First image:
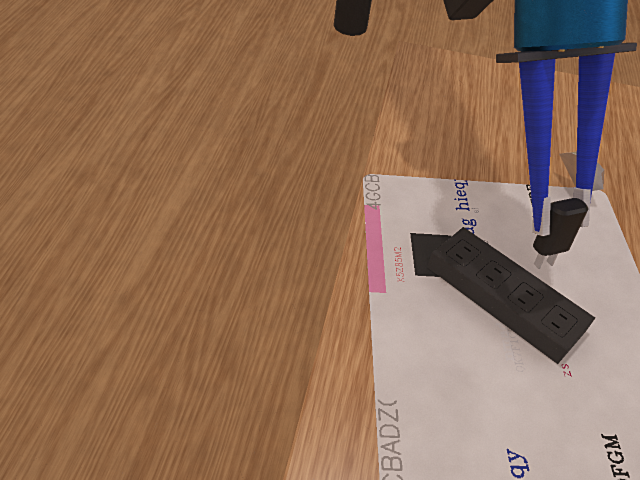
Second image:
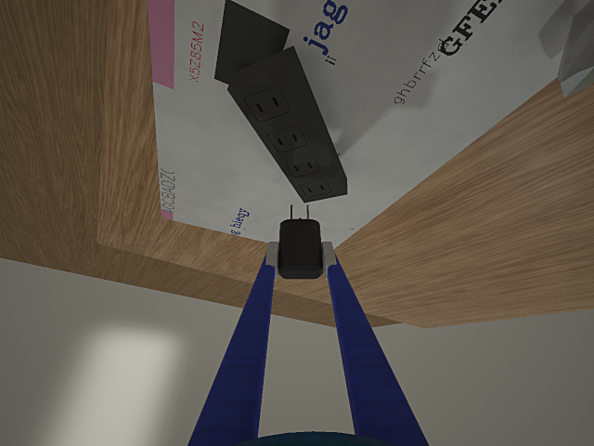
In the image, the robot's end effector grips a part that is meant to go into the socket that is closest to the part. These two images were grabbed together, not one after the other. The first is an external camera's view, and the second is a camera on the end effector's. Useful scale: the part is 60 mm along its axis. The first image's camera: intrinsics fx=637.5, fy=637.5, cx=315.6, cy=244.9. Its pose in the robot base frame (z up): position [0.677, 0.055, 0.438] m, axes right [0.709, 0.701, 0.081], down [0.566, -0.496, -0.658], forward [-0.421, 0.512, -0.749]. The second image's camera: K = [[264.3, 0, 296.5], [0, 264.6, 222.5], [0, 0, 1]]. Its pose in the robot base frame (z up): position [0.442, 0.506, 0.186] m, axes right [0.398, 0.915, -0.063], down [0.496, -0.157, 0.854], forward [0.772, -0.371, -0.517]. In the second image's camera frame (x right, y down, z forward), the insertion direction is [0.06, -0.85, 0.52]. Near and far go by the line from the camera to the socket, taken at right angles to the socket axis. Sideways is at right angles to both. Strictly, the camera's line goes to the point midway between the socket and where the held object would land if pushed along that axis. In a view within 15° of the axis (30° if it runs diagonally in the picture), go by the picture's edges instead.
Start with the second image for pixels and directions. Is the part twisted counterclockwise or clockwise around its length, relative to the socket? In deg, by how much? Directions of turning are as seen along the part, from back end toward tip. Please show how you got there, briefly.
Across its tip, its midline runs from [290, 207] to [308, 207]
Matched to the socket, that would run from [291, 209] to [307, 204]
So it's rolled about 24° clockwise
Answer: 24 degrees clockwise
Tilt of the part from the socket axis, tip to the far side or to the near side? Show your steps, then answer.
Tip at [299, 207]
50 mm back along its center line: [300, 261]
If it were straight, that would be at [295, 265]
The difference has a component of 3.5 px to the near side
At about 0.55 px/mm, that's 3.5 / 0.55 = 6.4 mm
Its back end leans asin(6.4 / 50) = 7° that way, so its tip points to the far side
Answer: far side
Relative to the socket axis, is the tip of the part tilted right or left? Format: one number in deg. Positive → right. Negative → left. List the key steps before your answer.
Tip at [299, 207]
50 mm back along its center line: [300, 261]
If it were straight, that would be at [295, 265]
The difference has a component of 4.6 px right
At about 1.43 px/mm, that's 4.6 / 1.43 = 3.2 mm
Its back end leans asin(3.2 / 50) = 4° that way, so its tip points left
Answer: -4
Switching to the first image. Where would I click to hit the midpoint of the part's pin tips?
[543, 265]
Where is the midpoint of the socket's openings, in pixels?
[525, 297]
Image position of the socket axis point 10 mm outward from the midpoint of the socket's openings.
[529, 289]
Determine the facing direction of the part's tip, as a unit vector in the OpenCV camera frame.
[-0.10, 0.76, 0.65]
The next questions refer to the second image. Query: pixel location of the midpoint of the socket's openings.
[303, 166]
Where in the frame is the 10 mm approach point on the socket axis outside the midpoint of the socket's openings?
[302, 175]
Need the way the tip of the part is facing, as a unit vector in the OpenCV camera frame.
[-0.01, -0.78, 0.62]
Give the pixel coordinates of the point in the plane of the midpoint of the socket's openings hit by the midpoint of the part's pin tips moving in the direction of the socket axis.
[302, 167]
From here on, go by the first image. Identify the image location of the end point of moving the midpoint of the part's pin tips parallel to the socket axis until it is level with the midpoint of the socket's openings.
[525, 297]
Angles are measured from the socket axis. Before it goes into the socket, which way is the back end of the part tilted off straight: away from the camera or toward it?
The back end is tilted 7° away from the camera.
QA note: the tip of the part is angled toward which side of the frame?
Right
